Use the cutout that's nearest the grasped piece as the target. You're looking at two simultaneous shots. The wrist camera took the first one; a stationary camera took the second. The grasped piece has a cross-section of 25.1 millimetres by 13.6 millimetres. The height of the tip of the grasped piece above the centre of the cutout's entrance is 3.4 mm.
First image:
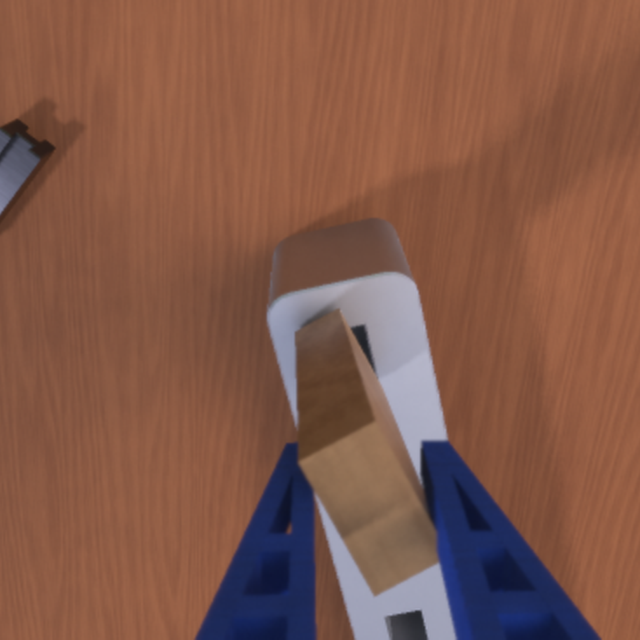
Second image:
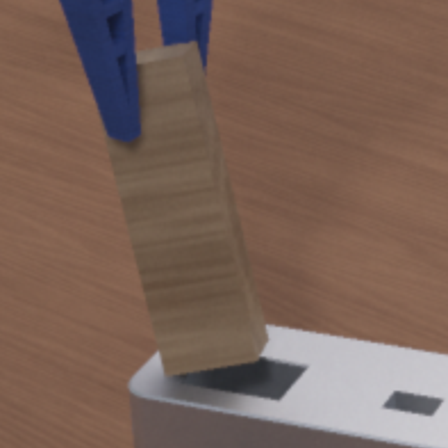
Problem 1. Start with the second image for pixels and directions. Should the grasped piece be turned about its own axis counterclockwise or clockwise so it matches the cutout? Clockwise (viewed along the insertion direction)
clockwise
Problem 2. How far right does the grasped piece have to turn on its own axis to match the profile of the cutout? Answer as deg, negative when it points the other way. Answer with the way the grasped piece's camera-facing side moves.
-15
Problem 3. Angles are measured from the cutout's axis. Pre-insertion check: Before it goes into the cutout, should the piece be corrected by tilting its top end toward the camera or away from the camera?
Its top end should be tilted 10° toward the camera.
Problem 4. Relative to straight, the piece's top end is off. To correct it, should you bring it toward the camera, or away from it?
toward
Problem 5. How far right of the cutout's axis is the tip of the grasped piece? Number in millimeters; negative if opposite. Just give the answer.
-6.7
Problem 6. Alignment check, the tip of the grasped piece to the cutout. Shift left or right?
right
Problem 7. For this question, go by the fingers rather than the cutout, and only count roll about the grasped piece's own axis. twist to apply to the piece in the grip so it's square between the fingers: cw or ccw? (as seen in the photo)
cw
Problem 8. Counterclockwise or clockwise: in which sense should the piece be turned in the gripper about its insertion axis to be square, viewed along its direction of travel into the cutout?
Clockwise
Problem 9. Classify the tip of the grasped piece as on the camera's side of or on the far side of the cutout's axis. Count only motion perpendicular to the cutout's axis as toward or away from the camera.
far side
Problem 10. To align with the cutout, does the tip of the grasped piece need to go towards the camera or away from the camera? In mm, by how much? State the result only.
towards, 3.7 mm
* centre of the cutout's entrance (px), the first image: (344, 377)
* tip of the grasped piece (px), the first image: (338, 359)
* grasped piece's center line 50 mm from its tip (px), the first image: (355, 428)
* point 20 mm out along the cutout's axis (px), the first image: (348, 418)
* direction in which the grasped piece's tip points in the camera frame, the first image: [-0.03, -0.09, 1.00]
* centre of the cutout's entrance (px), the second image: (244, 373)
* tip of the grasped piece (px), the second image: (217, 358)
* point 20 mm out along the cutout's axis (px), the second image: (239, 306)
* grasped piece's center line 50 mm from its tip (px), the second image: (173, 180)
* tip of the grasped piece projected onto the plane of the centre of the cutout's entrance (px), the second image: (218, 369)
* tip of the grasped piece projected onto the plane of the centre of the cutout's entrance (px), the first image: (338, 353)
